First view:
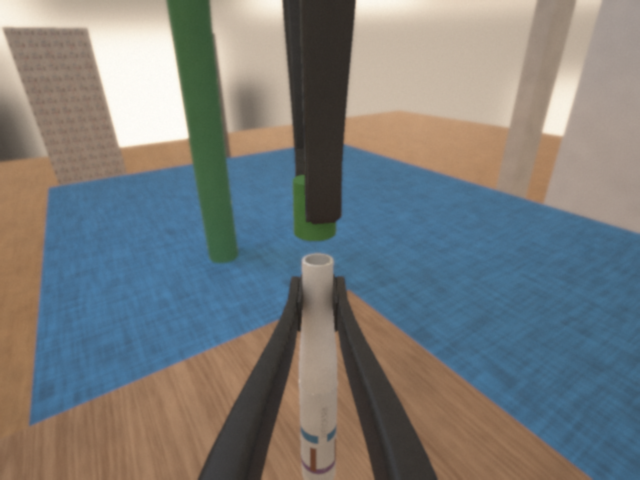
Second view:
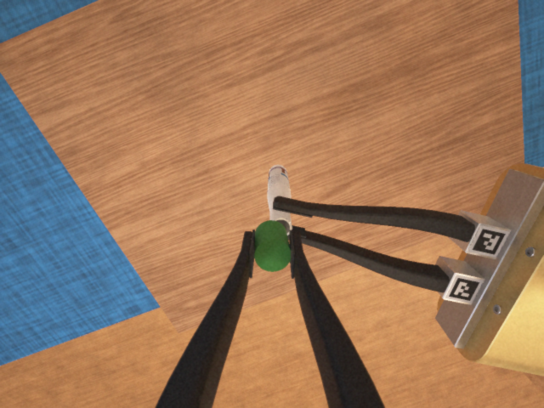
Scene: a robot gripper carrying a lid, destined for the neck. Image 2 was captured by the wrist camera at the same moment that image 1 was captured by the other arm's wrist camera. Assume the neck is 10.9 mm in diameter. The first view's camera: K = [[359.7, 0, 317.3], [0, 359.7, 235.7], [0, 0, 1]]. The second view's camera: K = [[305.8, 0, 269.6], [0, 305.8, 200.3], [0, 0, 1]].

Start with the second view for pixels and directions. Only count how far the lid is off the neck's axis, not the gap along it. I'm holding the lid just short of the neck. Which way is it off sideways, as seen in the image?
Left.
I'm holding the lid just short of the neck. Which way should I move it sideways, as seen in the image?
Right.
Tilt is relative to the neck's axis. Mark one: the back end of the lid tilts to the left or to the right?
right
